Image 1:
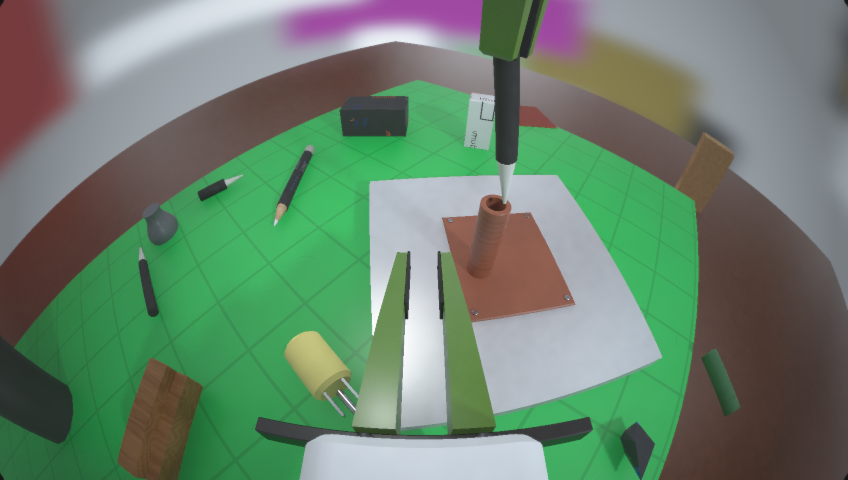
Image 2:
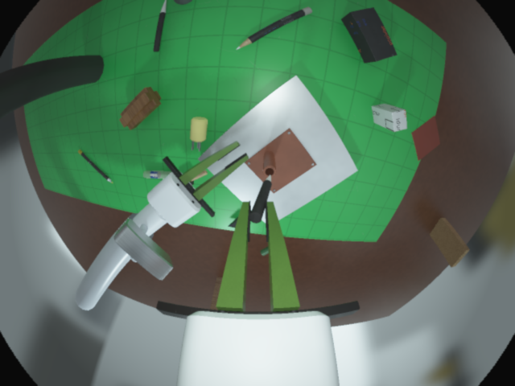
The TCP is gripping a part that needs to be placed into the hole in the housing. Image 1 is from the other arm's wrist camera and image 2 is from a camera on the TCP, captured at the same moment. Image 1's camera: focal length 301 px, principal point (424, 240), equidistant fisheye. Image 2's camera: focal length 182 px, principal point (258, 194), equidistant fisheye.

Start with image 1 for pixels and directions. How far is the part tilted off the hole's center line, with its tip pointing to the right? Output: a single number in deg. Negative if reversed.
8.8

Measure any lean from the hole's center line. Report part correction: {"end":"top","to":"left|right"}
{"end":"top","to":"right"}

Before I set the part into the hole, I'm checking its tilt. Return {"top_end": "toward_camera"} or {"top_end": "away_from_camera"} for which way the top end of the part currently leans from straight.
{"top_end": "toward_camera"}

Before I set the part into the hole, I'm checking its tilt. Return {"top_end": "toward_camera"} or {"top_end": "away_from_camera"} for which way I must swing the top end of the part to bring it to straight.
{"top_end": "away_from_camera"}
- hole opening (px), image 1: (496, 204)
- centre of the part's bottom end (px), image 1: (504, 202)
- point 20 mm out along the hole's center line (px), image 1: (503, 174)
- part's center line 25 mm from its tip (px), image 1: (506, 165)
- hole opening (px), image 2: (269, 172)
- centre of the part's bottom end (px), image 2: (270, 175)
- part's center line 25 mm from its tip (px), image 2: (267, 182)
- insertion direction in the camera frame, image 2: [0.05, -0.55, 0.84]
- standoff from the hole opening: 2.4 mm
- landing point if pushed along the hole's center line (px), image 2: (270, 174)
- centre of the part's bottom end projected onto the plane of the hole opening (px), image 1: (503, 206)

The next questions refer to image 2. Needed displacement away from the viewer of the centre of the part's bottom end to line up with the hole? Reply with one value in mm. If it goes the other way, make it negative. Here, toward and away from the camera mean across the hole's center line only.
-4.2

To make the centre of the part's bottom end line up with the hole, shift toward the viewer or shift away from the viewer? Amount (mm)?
4.2 mm toward

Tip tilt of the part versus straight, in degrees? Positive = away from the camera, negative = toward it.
+7.7°

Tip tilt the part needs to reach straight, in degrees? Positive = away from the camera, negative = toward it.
-7.7°
